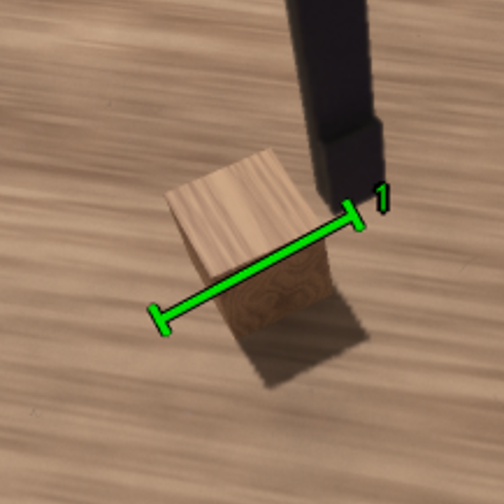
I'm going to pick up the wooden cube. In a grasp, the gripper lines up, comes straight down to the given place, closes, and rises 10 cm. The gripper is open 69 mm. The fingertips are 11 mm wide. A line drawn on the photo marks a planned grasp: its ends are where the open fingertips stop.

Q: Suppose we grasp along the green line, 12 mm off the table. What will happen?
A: It's held firmly, and lifts cleanly.
